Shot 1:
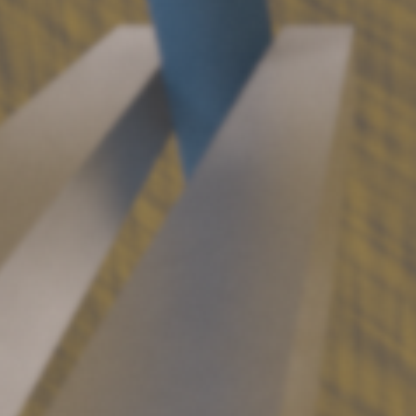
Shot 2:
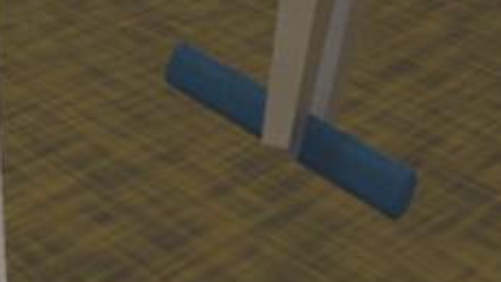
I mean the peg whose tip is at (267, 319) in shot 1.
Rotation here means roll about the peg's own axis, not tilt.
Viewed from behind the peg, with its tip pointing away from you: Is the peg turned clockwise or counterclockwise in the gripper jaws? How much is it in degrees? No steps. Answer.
Clockwise, 18 deg
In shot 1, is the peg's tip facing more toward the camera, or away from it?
Away
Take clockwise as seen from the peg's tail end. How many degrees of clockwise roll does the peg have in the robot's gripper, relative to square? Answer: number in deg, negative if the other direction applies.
18
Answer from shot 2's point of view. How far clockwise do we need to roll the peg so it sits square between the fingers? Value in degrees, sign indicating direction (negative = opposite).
18
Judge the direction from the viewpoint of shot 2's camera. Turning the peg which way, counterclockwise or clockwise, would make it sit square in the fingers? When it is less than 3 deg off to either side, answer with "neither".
Clockwise
